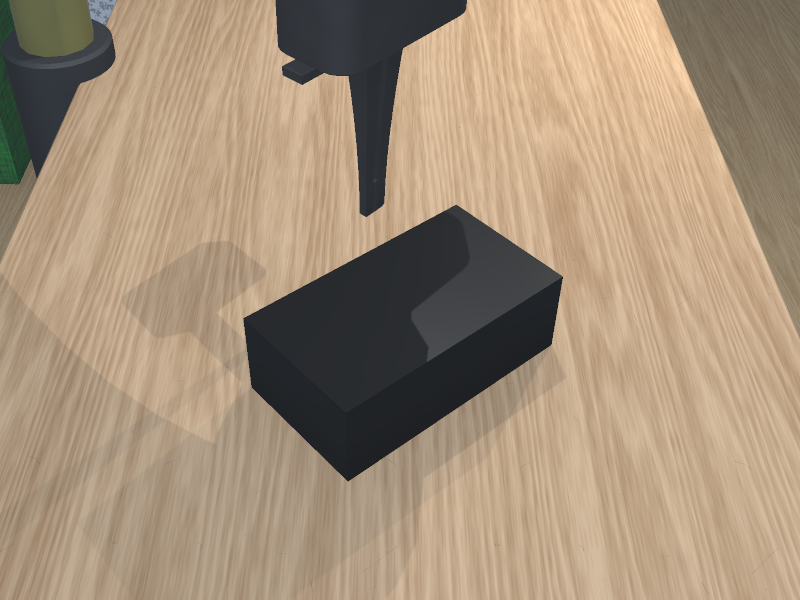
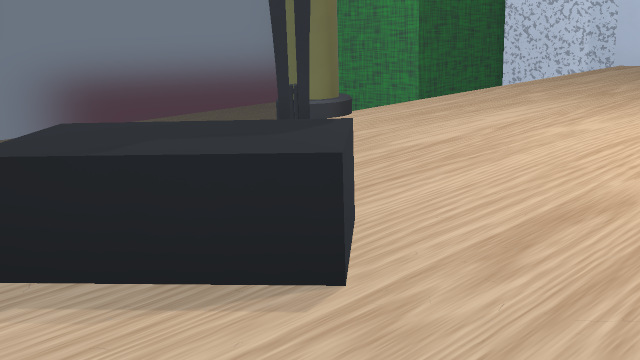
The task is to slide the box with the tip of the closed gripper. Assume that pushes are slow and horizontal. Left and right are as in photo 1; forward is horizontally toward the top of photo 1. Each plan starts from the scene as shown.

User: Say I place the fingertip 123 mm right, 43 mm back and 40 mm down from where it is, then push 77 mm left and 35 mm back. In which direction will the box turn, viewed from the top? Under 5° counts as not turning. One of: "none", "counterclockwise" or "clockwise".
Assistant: none

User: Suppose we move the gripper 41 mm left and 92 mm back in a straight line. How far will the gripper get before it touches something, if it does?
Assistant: About 82 mm

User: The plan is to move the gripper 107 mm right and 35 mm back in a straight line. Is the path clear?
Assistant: No

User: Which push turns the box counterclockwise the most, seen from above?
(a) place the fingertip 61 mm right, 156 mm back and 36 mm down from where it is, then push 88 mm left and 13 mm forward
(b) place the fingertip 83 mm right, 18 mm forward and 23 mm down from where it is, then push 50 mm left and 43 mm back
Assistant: (b)

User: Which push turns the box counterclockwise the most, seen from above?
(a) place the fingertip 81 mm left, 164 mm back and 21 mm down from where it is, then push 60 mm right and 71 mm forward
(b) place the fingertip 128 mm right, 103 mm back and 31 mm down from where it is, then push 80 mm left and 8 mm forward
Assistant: (b)

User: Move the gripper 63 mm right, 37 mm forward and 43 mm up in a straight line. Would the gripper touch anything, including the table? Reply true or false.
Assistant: false

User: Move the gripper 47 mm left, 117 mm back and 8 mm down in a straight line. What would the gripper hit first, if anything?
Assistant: The box
